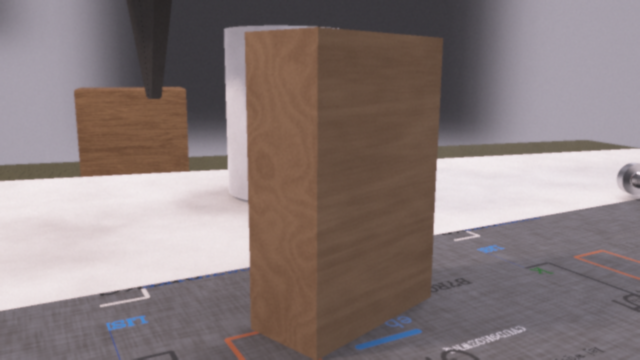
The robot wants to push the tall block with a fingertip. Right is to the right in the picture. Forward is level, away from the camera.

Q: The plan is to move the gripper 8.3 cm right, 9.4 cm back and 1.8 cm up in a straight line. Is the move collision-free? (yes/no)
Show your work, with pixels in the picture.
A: Path of the gripper's tip: (154, 98) to (286, 67)
Height above the table: 7.1 cm to 8.8 cm
Nothing is in the way.
Answer: yes
